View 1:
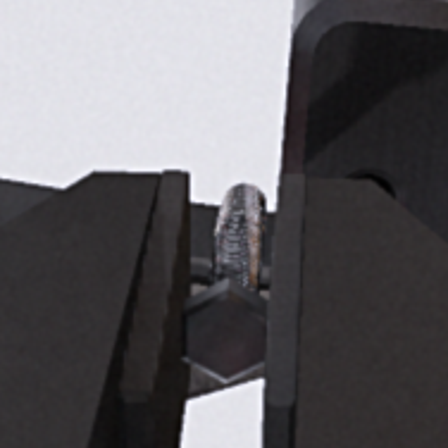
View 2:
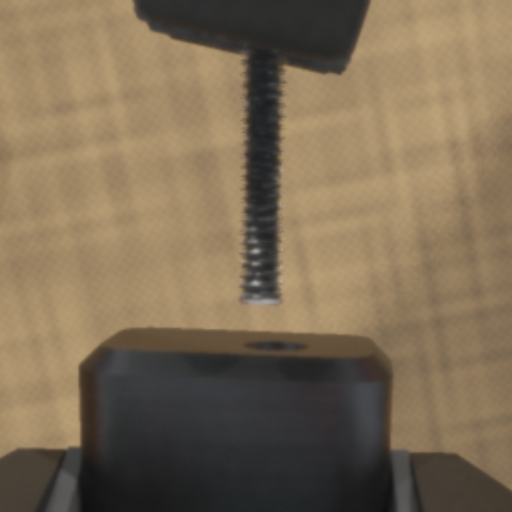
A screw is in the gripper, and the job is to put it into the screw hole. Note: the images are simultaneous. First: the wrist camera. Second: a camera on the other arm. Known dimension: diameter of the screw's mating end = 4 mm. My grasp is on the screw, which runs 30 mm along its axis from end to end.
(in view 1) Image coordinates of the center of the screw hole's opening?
(369, 202)
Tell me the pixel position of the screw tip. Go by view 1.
(244, 203)
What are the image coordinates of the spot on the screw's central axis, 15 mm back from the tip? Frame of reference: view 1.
(236, 264)
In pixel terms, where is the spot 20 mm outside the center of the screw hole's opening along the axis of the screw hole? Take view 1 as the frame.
(375, 283)
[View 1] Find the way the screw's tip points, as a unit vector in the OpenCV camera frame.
[-0.05, -0.37, 0.93]
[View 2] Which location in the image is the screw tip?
(260, 302)
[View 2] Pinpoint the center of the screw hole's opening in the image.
(276, 346)
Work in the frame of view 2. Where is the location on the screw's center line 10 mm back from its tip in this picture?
(262, 182)
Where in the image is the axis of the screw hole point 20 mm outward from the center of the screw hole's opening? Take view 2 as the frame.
(280, 128)
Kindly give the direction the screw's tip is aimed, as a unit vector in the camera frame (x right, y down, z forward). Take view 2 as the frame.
[-0.04, 0.96, 0.26]
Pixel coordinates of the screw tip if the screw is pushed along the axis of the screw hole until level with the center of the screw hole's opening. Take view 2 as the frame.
(260, 362)
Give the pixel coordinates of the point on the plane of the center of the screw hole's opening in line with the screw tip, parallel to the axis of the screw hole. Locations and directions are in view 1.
(247, 184)
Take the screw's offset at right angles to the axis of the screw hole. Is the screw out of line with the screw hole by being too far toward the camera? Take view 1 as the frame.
Yes
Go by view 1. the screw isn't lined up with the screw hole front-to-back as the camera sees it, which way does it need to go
back, away from the camera
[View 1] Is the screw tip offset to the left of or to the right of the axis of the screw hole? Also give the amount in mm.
10.9 mm left
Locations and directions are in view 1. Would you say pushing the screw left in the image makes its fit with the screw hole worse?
Yes
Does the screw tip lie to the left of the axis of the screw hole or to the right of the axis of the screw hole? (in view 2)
left
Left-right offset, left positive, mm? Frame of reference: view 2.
1.5 mm
